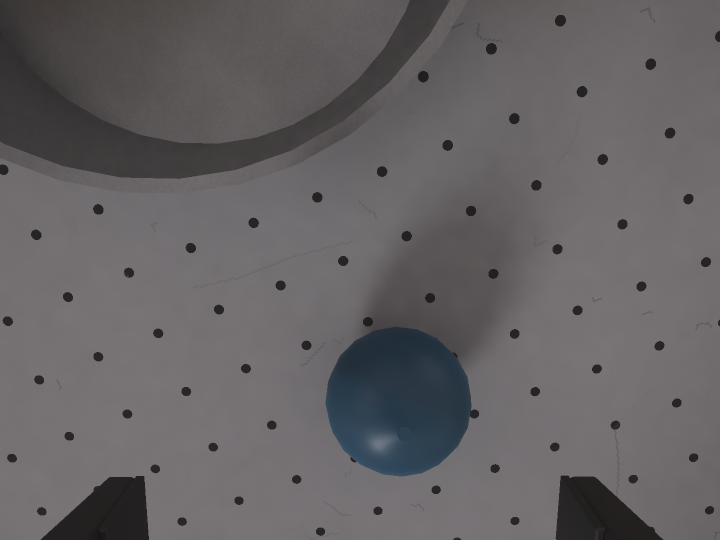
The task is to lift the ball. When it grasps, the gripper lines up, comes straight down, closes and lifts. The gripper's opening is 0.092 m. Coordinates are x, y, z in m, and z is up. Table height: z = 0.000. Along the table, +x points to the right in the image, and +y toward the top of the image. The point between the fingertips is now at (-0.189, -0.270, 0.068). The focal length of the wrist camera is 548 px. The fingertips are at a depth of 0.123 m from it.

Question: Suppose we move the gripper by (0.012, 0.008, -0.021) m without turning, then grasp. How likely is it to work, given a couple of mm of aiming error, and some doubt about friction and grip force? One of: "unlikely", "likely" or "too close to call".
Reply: unlikely

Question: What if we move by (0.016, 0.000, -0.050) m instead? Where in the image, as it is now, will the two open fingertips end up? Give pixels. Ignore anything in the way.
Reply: (256, 409) and (549, 409)

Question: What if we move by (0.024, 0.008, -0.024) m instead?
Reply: (268, 424) and (614, 424)
